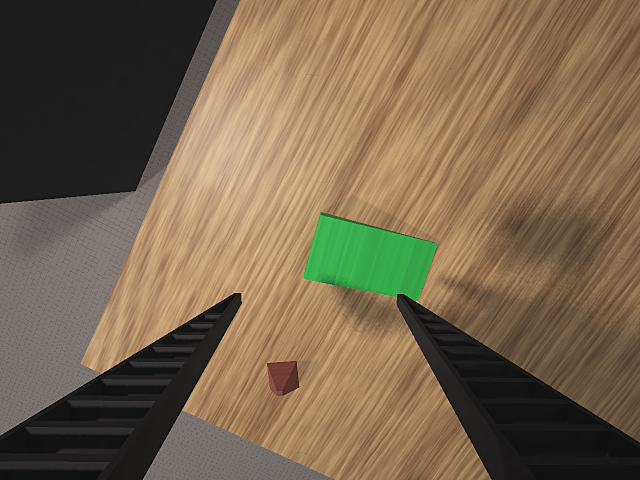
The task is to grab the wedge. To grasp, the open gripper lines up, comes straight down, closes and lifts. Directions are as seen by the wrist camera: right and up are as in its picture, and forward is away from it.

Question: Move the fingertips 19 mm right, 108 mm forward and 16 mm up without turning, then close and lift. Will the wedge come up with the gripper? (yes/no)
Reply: no
